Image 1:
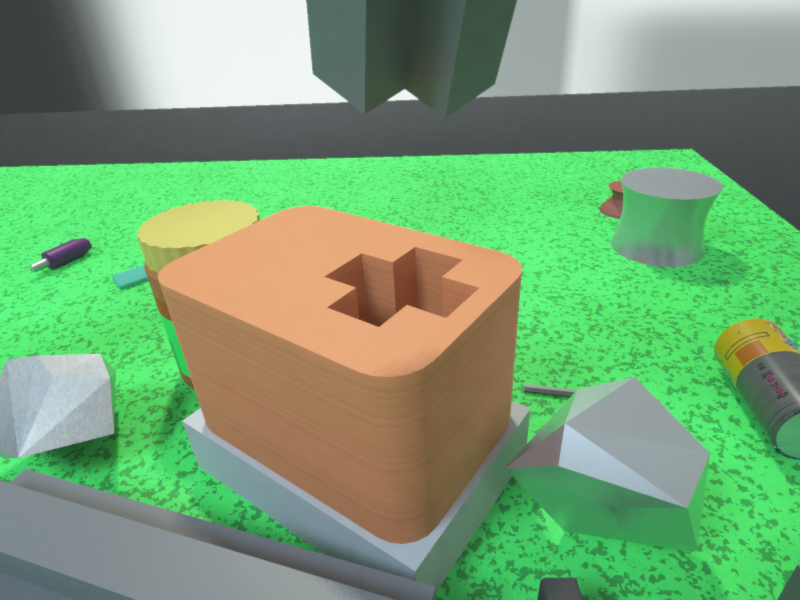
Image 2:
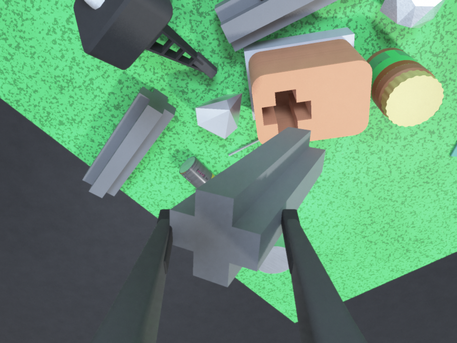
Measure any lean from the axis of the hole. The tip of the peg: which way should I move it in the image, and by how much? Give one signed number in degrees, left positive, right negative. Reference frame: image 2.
18°
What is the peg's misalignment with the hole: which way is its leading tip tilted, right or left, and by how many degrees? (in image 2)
Right, 18 degrees
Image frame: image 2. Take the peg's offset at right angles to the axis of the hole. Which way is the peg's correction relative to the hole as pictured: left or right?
Right
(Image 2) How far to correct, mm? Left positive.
-2 mm
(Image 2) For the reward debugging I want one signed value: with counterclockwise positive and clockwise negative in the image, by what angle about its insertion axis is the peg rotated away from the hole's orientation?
-9°
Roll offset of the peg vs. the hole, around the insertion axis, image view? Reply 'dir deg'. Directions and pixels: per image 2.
cw 9
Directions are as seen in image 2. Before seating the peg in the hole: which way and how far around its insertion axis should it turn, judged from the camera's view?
counterclockwise 9°
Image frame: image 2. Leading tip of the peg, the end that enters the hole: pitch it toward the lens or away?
Toward the lens
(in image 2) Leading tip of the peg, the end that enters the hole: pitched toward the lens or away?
Away
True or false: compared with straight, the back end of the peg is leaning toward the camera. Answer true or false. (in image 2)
true
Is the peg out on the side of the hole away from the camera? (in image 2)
Yes
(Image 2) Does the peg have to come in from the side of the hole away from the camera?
Yes
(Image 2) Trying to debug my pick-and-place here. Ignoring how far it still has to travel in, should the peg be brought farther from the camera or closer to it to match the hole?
Closer
